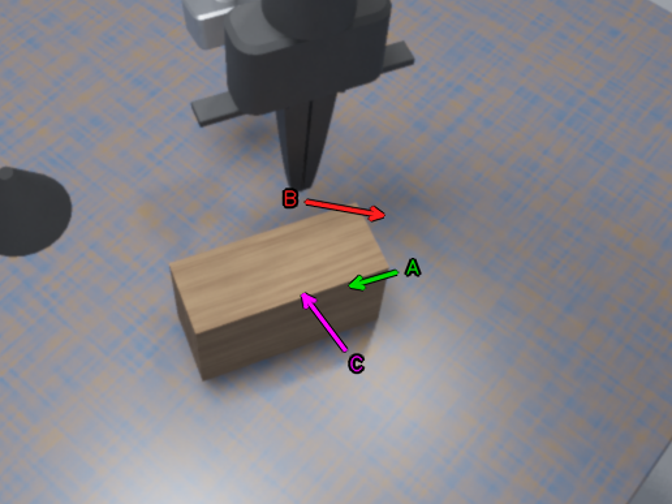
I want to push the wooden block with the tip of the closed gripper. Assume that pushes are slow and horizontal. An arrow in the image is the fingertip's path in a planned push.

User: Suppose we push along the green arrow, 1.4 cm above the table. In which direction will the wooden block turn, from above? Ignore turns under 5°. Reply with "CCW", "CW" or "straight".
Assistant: straight
